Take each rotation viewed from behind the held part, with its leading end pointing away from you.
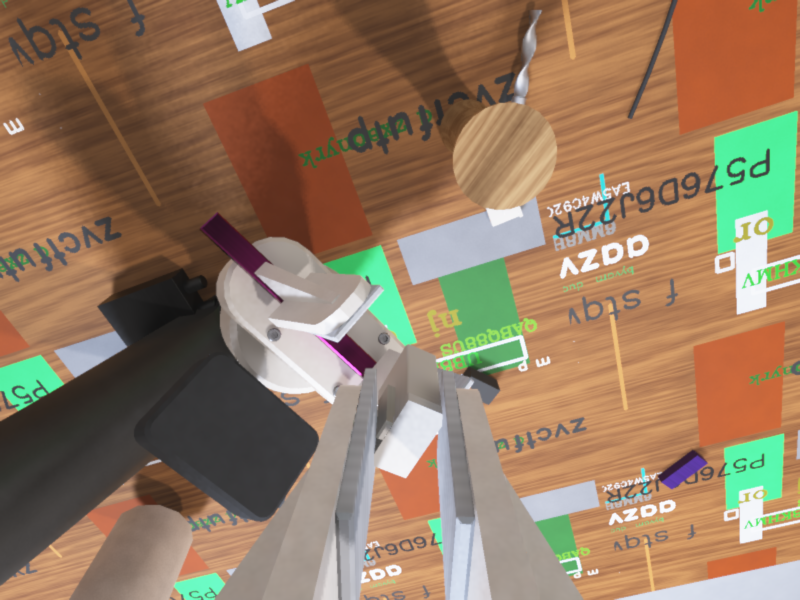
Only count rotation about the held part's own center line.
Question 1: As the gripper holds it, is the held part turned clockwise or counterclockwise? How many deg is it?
Clockwise, 26°
